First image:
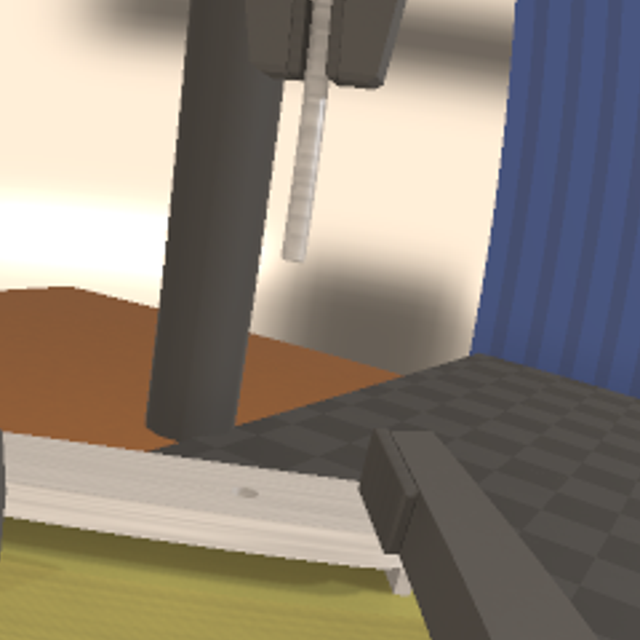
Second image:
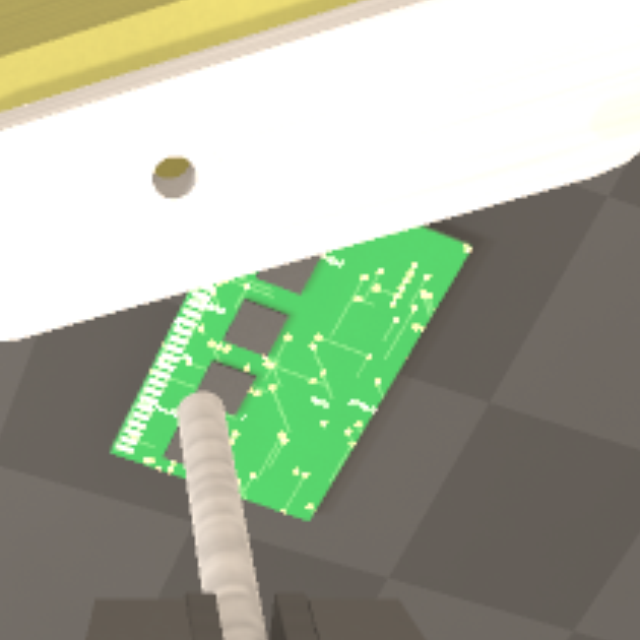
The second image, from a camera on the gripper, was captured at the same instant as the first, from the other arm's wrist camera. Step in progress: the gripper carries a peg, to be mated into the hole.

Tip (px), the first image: [292, 261]
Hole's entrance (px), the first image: [244, 492]
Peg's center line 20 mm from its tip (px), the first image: [309, 145]
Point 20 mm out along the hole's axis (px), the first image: [263, 380]
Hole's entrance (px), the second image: [174, 177]
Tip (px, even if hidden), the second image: [200, 408]
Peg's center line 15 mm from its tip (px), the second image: [216, 509]
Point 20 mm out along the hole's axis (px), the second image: [191, 250]
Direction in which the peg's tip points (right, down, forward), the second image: [0.00, -0.62, 0.78]
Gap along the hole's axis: 40 mm
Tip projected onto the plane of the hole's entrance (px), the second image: [165, 237]
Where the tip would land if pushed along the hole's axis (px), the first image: [257, 481]

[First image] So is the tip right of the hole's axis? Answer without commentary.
Yes

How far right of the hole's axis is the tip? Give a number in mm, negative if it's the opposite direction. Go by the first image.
2

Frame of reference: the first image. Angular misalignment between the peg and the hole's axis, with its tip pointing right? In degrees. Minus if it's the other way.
-1

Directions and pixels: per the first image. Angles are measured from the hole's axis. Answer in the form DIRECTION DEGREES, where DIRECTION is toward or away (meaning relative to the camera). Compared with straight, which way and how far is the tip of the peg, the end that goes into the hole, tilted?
toward 4

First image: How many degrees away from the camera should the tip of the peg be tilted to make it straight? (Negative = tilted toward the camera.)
4°

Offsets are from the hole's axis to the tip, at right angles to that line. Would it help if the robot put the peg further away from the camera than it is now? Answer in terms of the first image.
No

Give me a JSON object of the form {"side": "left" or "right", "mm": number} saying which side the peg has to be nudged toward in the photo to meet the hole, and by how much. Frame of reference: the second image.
{"side": "right", "mm": 2}

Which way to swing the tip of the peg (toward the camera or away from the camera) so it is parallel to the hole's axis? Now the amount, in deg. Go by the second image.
4° away

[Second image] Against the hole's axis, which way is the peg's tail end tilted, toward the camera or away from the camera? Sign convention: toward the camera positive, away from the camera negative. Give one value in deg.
-4
